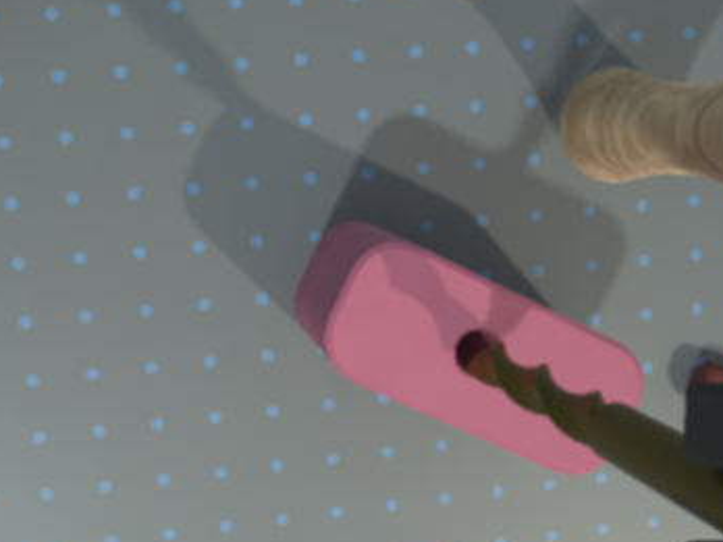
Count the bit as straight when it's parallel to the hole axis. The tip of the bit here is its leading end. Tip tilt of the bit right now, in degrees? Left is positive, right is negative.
+3°

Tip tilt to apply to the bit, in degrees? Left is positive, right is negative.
-3°

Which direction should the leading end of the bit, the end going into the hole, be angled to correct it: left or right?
right
